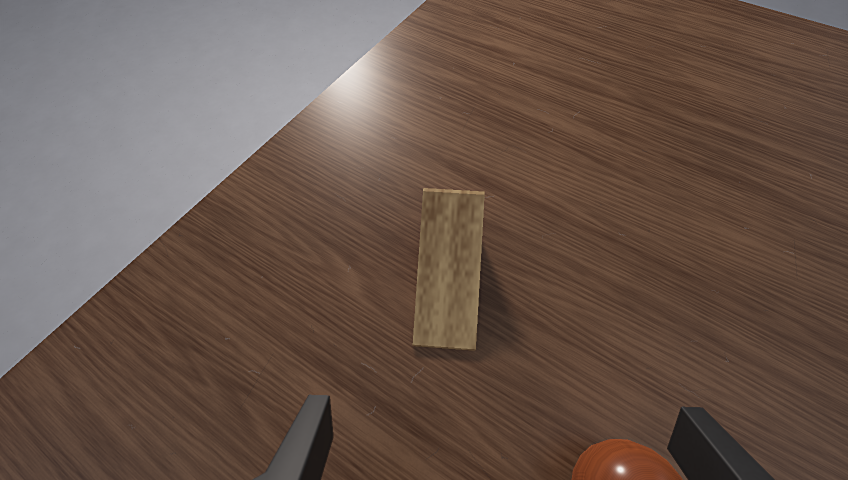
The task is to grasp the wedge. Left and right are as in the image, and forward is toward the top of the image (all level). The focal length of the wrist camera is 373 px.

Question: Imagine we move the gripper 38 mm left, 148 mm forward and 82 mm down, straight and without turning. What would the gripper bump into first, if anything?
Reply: The wedge

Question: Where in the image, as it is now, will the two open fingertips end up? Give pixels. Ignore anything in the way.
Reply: (328, 164) and (457, 167)

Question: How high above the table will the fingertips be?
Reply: 12 mm

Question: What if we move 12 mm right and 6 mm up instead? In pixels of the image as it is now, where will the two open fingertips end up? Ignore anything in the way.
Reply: (381, 415) and (744, 427)

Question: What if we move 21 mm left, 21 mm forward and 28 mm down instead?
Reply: (293, 353) and (537, 361)

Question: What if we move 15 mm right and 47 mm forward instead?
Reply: (400, 243) and (671, 250)

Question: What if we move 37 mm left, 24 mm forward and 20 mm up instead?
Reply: (158, 288) and (520, 298)

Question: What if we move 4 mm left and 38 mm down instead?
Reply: (345, 425) and (592, 434)

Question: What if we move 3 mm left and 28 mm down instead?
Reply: (340, 424) and (607, 433)

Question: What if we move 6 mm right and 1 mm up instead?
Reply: (354, 417) and (699, 428)
